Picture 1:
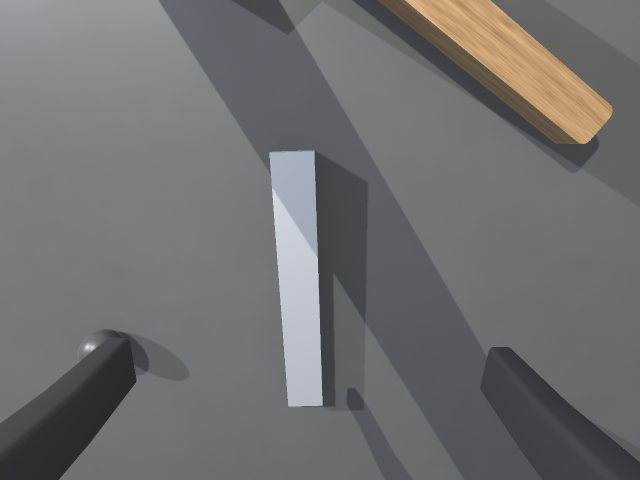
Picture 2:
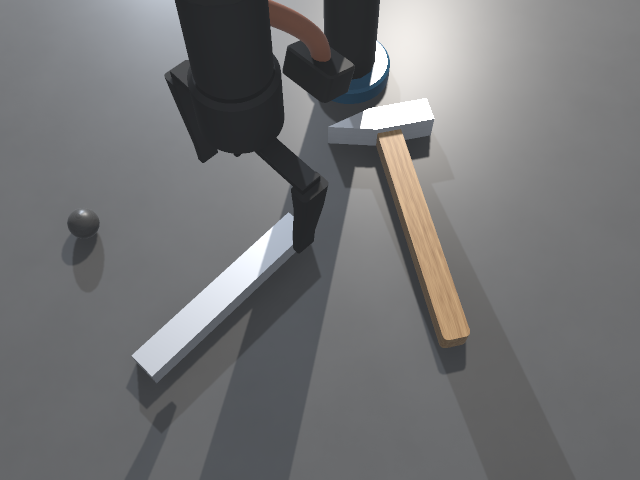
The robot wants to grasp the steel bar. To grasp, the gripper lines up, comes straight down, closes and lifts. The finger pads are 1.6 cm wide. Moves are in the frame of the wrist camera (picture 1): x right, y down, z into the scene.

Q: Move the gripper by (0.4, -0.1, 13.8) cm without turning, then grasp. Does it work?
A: Yes
